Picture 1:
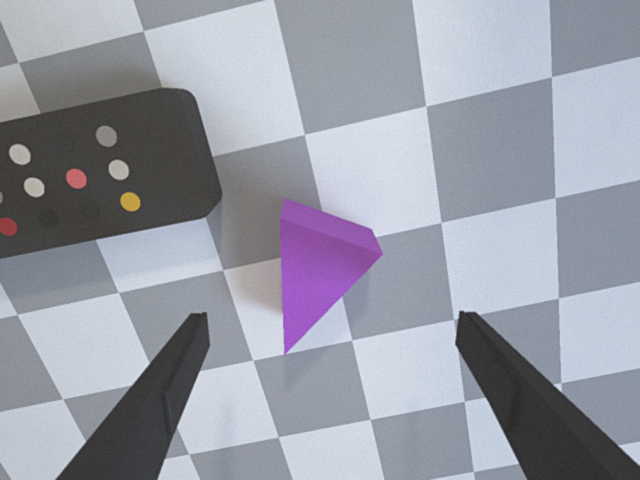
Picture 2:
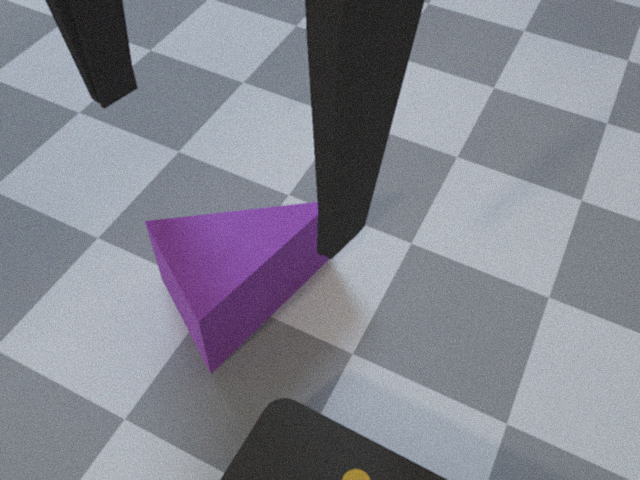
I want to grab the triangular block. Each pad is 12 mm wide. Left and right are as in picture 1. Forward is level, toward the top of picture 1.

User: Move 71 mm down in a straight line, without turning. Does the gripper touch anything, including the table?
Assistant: Yes
